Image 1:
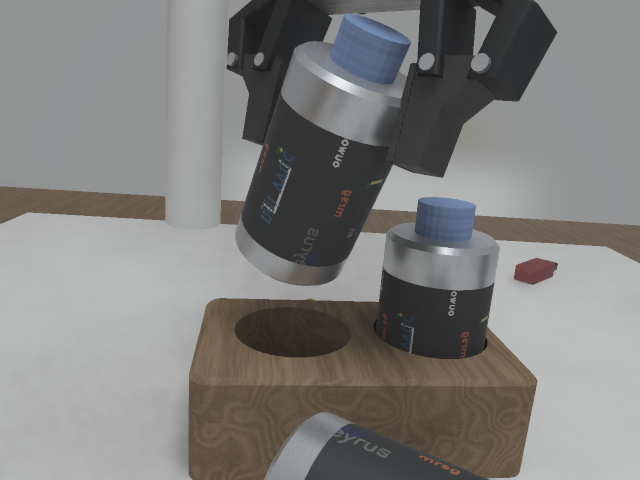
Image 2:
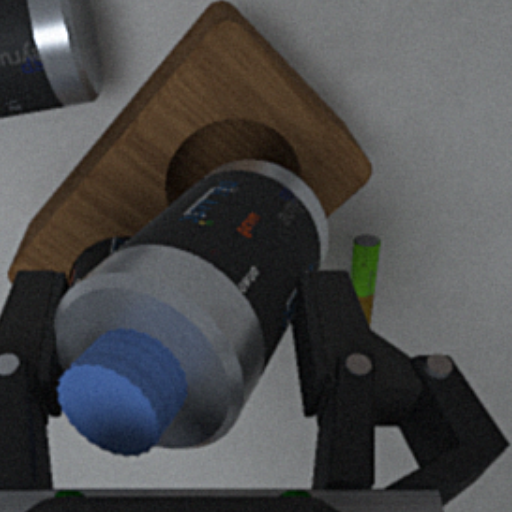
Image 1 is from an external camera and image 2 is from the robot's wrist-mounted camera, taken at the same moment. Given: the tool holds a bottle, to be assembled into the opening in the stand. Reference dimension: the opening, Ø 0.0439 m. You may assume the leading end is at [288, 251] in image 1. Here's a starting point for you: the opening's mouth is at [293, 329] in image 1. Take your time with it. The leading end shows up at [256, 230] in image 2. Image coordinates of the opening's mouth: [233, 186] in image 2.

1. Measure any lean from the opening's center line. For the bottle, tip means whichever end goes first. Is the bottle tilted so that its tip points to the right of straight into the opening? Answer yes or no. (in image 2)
yes

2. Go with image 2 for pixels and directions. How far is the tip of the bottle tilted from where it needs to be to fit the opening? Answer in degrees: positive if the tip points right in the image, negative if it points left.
+23°

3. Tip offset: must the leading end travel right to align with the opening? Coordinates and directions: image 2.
no

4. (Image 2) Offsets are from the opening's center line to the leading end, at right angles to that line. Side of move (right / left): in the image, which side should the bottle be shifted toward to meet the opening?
Left

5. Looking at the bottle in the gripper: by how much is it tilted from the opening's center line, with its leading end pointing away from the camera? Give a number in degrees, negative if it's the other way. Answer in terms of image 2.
9

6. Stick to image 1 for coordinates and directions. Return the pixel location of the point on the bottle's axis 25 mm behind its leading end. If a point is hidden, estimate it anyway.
[311, 195]

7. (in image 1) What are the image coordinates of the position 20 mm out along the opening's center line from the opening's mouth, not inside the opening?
[296, 279]

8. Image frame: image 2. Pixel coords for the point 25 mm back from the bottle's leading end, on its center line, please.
[224, 269]

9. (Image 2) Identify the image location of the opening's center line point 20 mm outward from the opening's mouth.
[237, 215]

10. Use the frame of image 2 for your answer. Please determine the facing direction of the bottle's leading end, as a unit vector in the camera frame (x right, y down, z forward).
[0.41, -0.51, 0.75]

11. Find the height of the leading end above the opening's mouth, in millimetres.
29.9 mm

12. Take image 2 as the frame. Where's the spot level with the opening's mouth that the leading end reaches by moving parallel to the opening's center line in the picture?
[247, 186]

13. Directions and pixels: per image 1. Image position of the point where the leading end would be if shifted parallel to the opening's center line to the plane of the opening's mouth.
[284, 325]

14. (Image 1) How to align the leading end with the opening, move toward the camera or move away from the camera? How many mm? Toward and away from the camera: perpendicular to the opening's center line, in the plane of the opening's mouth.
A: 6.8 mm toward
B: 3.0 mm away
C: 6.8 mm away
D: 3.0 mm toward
D

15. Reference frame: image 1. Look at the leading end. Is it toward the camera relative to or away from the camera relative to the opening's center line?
away

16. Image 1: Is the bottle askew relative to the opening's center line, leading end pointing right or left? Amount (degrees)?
left, 15 deg

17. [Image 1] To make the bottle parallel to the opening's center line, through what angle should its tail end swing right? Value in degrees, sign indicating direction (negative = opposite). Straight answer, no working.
-15
